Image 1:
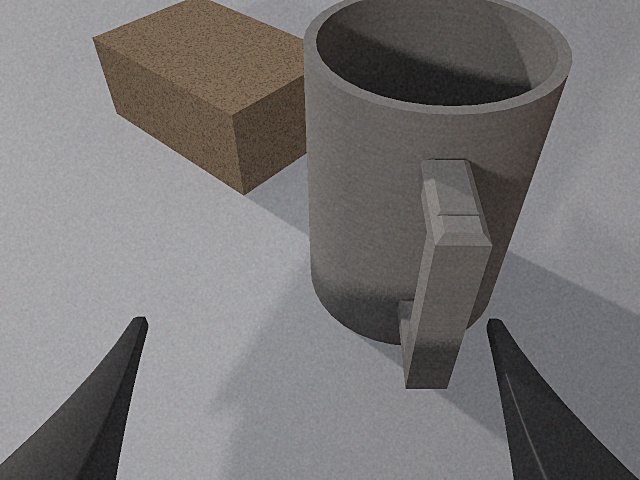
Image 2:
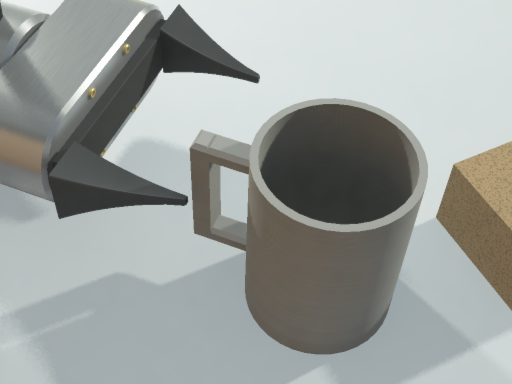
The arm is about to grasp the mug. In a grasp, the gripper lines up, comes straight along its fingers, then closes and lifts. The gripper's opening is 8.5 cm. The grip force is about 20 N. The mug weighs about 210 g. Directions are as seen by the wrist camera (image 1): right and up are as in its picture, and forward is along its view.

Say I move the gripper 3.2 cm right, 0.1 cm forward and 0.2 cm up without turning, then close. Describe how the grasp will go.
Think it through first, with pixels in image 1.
Open fingertips: [275, 313] and [614, 315]
Their height above the table: 5.2 cm
Way in: clear.
The fingers overlap it by 0.3 cm from their tips.
Width at the pads: 1.1 cm
Once gripped, the pads press on it head-on.
Weight: about 210 g
Center of mass: [414, 202]
The pads can hold that.
Answer: It's held firmly, and lifts cleanly.

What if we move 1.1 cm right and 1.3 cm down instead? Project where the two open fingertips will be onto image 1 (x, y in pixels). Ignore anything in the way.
[191, 372] and [532, 374]

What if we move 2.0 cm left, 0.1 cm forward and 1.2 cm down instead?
[68, 367] and [404, 369]
